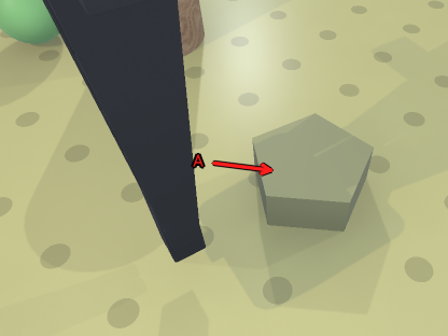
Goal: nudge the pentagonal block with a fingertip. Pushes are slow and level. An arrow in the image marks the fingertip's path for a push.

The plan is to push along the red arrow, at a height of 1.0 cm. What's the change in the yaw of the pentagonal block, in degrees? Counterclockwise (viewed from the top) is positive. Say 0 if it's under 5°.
0
